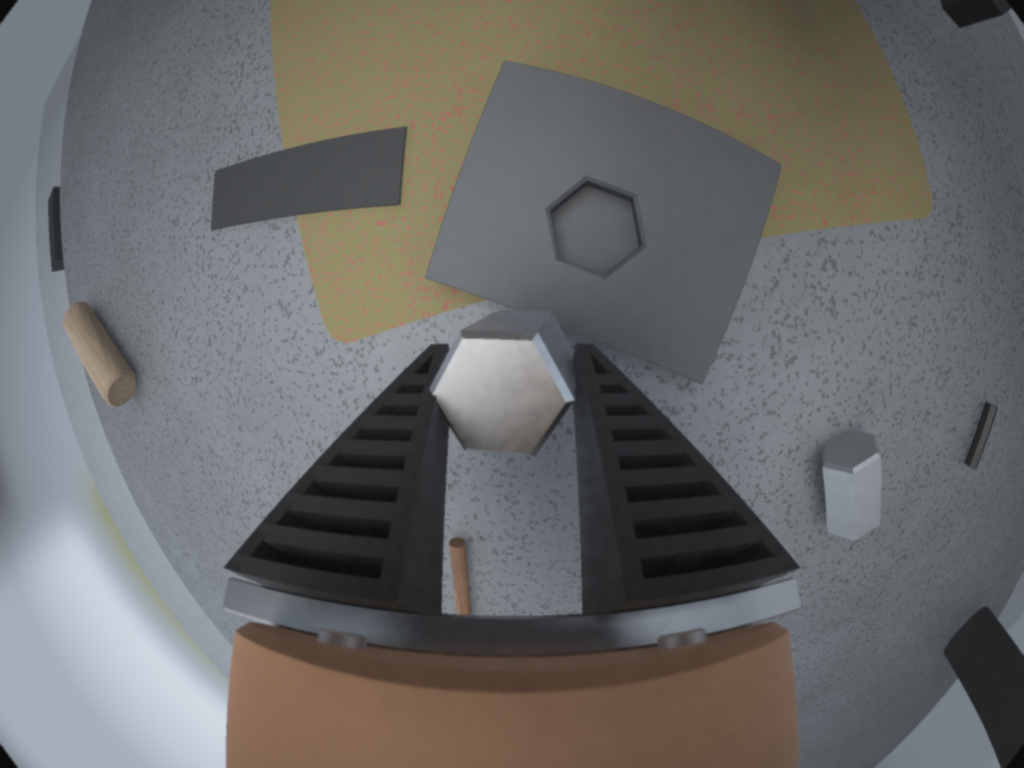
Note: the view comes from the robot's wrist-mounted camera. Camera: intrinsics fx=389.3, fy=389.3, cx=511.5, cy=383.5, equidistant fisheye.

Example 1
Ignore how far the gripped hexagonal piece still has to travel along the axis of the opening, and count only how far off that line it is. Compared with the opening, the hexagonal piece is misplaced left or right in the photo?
Left

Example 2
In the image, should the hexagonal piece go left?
No

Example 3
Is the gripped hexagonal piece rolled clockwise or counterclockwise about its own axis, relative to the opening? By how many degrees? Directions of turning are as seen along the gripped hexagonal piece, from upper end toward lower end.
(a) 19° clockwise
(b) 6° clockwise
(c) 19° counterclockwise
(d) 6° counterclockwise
c

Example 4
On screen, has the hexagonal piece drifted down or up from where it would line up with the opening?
Down

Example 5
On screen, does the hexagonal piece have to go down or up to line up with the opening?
Up

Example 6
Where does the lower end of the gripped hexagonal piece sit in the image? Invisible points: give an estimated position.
(525, 353)

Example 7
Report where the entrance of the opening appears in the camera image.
(596, 226)

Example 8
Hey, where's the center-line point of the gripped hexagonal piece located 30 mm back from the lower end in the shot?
(501, 390)

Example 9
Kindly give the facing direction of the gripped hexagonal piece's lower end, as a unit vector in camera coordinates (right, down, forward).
[0.17, -0.29, 0.94]

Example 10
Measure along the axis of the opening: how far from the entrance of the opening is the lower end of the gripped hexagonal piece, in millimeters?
Unclear when looking along the axis: about 1 to 13 mm. A side view would settle it.

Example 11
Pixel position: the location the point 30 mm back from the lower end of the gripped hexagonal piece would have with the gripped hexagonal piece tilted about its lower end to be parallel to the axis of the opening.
(502, 389)

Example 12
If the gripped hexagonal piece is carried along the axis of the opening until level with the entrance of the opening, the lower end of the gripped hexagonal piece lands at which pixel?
(530, 346)

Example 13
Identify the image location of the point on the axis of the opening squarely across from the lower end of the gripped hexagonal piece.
(598, 220)
